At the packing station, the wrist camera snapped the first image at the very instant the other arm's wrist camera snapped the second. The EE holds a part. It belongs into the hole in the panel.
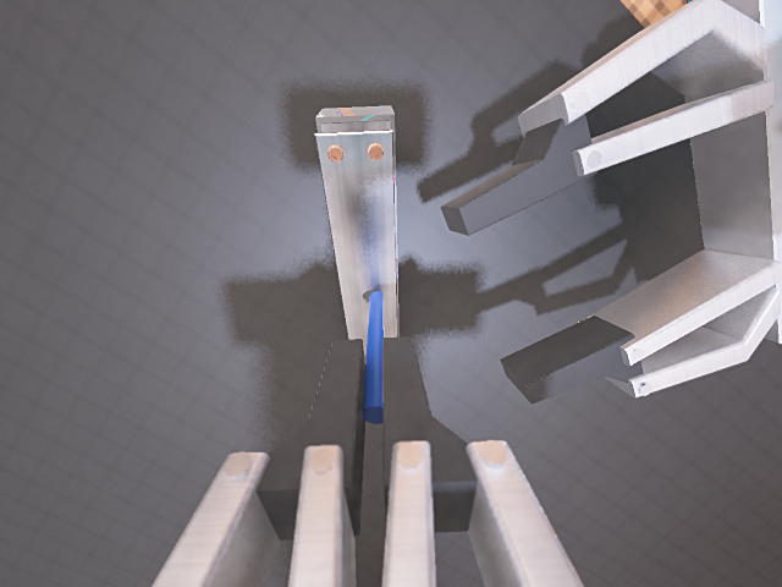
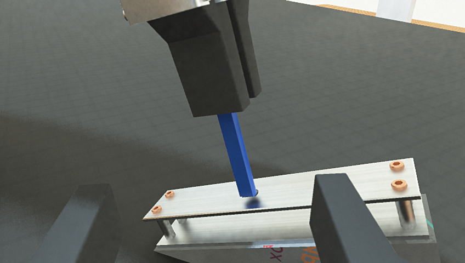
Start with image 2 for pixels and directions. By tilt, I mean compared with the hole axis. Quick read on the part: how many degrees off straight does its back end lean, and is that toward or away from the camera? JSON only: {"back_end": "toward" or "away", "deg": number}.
{"back_end": "toward", "deg": 2}
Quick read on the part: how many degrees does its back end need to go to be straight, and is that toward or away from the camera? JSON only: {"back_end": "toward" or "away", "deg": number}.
{"back_end": "away", "deg": 2}
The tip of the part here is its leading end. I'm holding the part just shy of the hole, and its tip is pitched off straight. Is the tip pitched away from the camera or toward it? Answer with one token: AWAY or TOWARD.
AWAY
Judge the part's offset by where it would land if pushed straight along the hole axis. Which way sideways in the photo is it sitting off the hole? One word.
left
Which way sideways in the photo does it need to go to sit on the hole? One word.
right
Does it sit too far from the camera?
No.
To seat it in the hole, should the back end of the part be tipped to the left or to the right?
left
